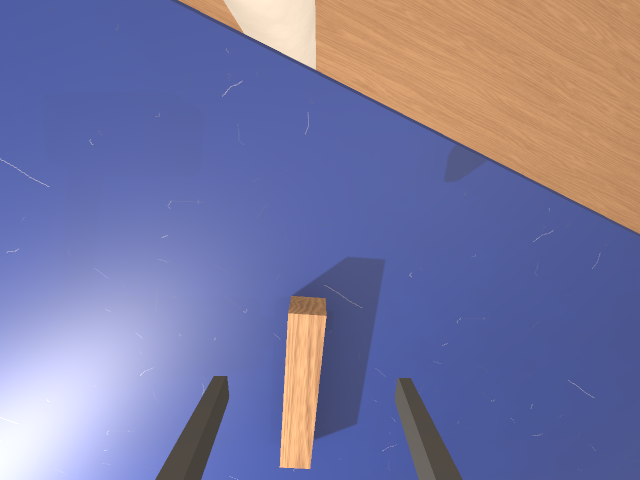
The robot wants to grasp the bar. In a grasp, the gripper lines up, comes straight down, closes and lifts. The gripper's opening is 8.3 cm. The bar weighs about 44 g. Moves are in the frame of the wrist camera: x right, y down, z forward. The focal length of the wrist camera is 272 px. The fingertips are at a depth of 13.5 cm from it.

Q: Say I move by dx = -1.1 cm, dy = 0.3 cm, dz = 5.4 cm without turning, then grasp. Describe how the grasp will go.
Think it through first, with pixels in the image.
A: Open fingertips: (238, 348) and (358, 350)
Their height above the table: 1.5 cm
Way in: clear.
The fingers overlap it by 0.7 cm from their tips.
Width at the pads: 2.4 cm
Once gripped, the pads press on it head-on.
Weight: about 44 g
Center of mass: (301, 387), 3.8 cm horizontally from the middle of where it's gripped
The pads can hold that.
Answer: It's held firmly, and lifts cleanly.
